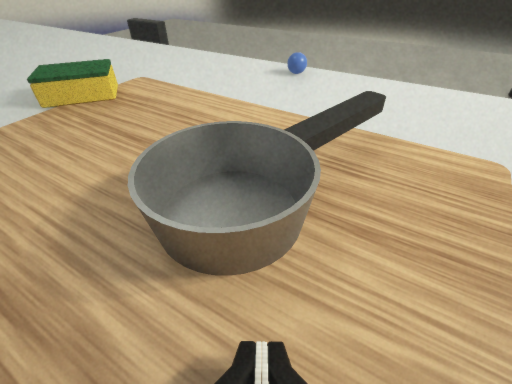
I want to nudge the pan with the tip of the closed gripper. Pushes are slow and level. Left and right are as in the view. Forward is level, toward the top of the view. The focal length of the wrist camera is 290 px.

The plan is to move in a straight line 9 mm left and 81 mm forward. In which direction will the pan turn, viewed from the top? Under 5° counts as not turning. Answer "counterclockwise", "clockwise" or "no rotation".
no rotation
